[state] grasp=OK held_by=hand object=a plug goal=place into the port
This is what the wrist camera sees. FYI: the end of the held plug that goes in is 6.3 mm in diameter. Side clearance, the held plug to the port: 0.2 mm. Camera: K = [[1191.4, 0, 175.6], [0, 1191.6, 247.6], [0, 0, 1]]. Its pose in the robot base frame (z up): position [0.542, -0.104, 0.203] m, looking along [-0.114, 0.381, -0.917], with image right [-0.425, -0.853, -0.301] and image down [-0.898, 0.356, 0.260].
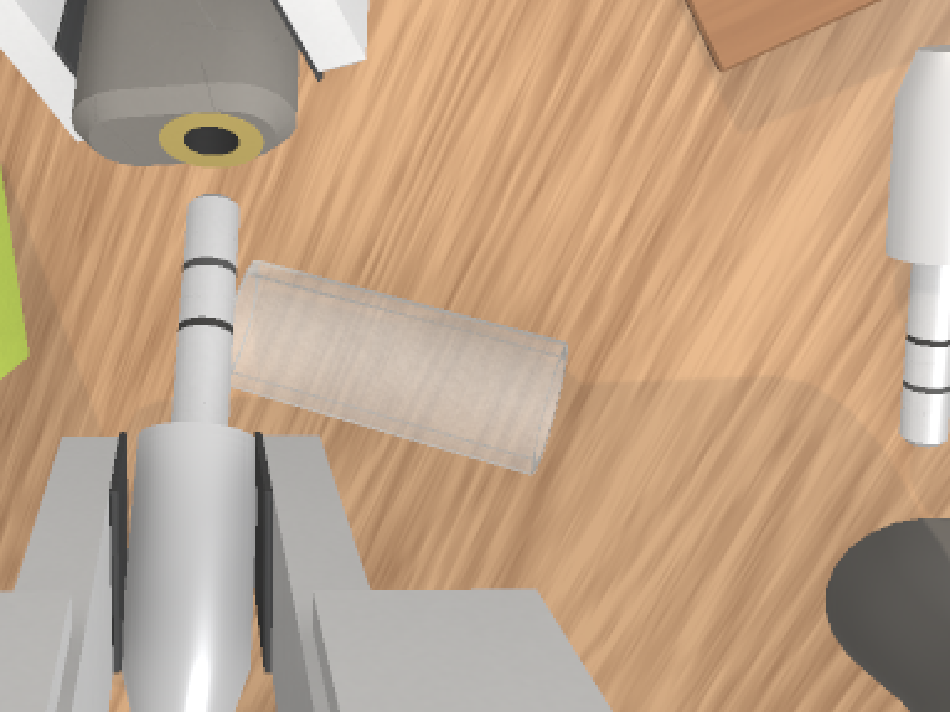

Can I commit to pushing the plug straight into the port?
Not yet. Shift the plug 0.8 mm left and 3.9 mm closer to the camera. Then slide it straight in.
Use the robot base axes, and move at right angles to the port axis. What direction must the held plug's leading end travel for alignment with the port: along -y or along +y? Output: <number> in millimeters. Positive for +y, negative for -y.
-1.3
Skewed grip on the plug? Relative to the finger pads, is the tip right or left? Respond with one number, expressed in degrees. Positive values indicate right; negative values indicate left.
4
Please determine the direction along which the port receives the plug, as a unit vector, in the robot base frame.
[0.72, -0.21, -0.66]
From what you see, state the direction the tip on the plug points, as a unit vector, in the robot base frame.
[0.72, -0.21, -0.66]
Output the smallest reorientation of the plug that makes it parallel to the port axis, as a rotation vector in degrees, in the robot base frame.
[0, 0, 0]
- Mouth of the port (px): [211, 141]
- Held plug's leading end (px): [213, 202]
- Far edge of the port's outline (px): [210, 155]
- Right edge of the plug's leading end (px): [232, 203]
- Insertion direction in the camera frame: [0.07, -0.90, 0.44]
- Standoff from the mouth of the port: 6.2 mm
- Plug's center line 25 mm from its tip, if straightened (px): [200, 398]
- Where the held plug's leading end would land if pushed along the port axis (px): [216, 158]
